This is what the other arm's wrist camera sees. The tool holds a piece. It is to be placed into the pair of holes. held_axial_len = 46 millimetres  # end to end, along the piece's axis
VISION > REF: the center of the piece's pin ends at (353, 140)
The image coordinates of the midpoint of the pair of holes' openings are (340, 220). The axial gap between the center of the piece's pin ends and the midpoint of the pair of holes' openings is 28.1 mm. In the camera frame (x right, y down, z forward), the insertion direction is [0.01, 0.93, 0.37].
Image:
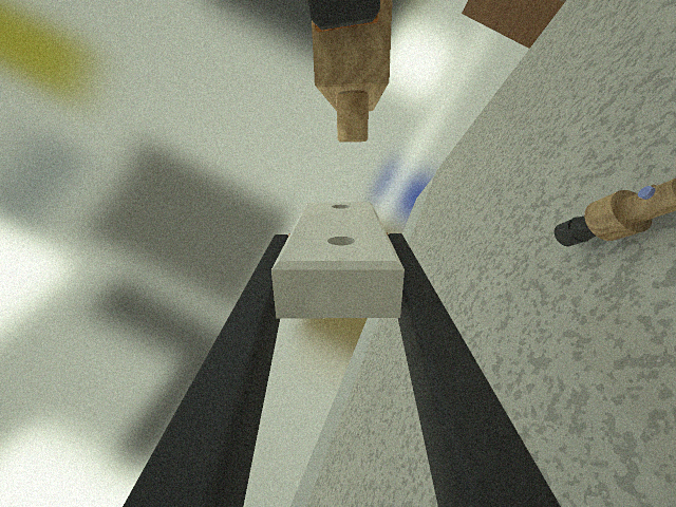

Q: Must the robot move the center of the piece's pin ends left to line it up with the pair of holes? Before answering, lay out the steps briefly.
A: Leading end at (353, 140), pair of holes at (340, 220)
Gap along the axis ≈ 28.1 mm
Pushed straight in, it lands at (352, 221)
Its miss has a component of 12.0 px right
Scale that way ≈ 2.65 px/mm
Offset = 12.0 / 2.65 = 4.5 mm
So: yes
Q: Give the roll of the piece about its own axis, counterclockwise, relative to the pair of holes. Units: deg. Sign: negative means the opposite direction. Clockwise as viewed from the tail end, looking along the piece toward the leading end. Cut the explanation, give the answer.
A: -3
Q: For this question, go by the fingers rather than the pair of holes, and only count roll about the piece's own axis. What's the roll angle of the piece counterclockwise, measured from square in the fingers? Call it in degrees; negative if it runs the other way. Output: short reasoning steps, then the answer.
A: Across its leading end, its midline runs from (342, 141) to (365, 140)
Square in the fingers, that would run from (342, 141) to (365, 140)
So it's rolled about 0°
So: 0
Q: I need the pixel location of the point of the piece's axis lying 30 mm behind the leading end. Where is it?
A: (353, 33)
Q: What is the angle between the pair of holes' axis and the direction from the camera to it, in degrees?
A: 75°
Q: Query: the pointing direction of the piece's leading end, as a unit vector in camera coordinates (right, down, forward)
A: [0.02, 0.93, 0.37]
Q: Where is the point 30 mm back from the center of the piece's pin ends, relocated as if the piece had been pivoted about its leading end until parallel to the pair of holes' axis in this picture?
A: (355, 33)
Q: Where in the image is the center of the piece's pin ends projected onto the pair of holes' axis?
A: (340, 140)
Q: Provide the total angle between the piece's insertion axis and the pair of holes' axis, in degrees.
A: 1°
